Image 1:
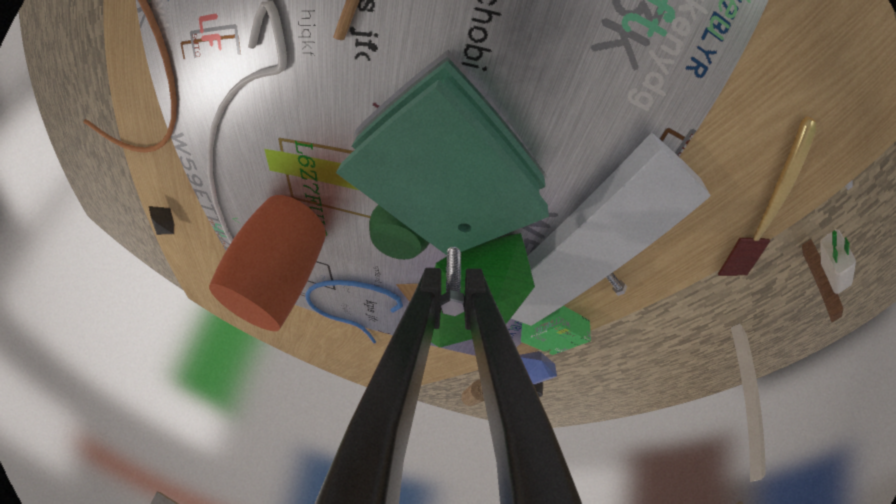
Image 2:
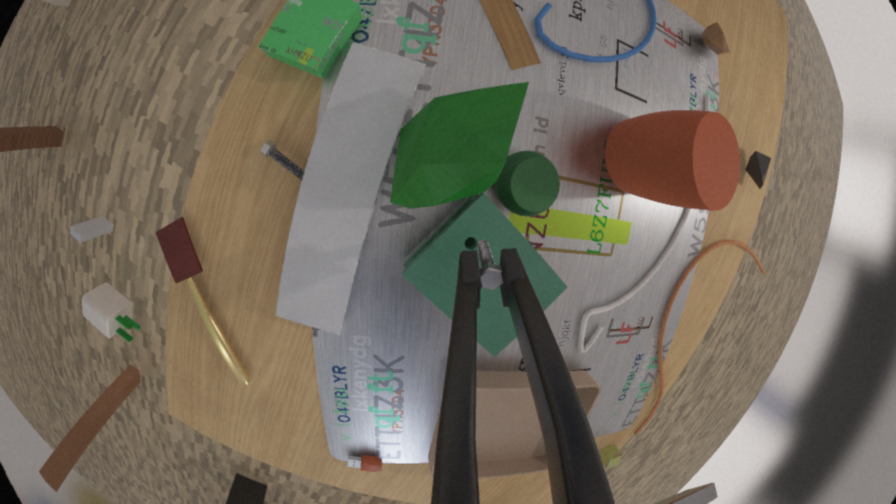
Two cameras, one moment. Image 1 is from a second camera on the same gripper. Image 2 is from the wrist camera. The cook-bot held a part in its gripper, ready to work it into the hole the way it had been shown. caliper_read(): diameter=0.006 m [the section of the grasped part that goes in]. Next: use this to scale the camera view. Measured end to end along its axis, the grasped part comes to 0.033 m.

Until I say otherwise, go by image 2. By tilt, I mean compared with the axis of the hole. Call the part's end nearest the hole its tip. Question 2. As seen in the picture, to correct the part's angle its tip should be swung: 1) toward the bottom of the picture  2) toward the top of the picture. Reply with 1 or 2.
1

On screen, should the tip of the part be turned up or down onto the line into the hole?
down

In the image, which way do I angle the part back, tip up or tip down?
Tip down

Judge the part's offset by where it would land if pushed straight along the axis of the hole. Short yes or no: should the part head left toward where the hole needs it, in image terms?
Yes

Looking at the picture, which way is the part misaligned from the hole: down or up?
Up

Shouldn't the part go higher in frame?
No

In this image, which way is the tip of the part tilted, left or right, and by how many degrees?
Right, 5 degrees
